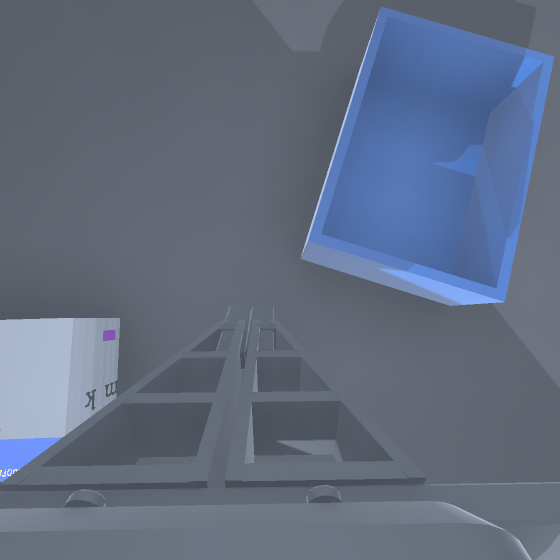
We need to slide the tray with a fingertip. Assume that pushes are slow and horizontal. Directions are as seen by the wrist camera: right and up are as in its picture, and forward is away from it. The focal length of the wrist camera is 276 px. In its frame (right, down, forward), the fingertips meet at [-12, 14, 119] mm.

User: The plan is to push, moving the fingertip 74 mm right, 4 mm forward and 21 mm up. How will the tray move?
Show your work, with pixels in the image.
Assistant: The push goes from [251, 313] to [417, 264].
In the image, it goes mostly right.
The center of mass is at [412, 170].
The push's line passes below the center of mass.
Pushing right, below the center of mass, turns it counterclockwise.
Answer: It slides, and turns counterclockwise by about 20° (seen from above).
